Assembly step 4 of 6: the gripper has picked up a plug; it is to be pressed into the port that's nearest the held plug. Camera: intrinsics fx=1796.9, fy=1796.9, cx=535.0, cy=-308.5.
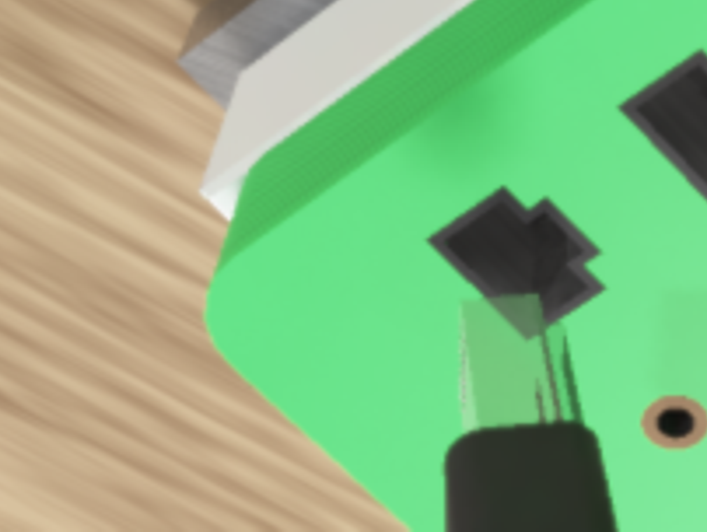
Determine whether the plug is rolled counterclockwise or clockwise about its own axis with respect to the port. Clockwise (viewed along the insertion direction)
Clockwise
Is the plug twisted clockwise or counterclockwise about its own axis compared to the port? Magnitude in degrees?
41.1 degrees clockwise
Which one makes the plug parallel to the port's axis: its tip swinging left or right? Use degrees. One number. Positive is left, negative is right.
-10.2
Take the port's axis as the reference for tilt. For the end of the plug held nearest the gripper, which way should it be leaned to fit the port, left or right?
left
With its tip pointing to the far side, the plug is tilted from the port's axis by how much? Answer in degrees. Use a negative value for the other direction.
-1.6
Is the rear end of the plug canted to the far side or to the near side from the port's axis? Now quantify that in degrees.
1.6 degrees to the far side
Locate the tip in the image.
(498, 348)
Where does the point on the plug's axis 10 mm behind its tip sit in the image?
(512, 438)
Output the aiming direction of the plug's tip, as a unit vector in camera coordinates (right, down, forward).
[-0.13, -0.38, 0.91]
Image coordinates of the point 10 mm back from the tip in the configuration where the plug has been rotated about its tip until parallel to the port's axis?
(491, 435)
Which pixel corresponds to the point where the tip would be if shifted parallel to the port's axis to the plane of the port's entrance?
(505, 264)
